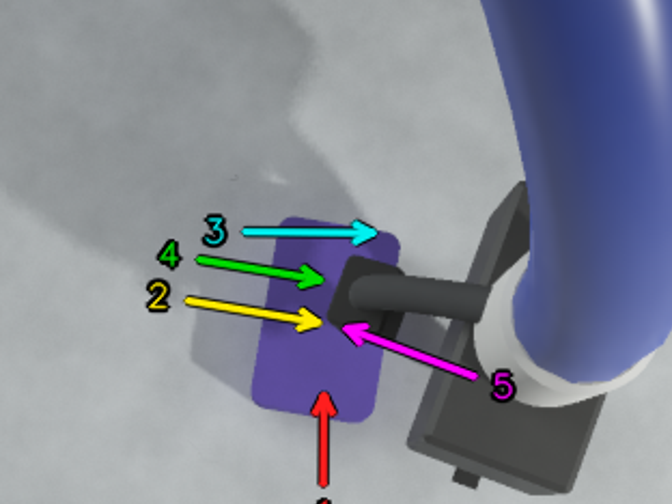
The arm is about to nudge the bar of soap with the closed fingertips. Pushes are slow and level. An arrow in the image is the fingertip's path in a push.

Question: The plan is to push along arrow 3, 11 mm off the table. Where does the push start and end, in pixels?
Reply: From [245, 231] to [372, 233]

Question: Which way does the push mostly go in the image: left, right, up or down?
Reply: right

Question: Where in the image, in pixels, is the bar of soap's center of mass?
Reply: [324, 321]

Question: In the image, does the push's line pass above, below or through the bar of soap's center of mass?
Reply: Above it

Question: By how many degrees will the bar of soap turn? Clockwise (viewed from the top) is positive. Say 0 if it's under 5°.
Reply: 45
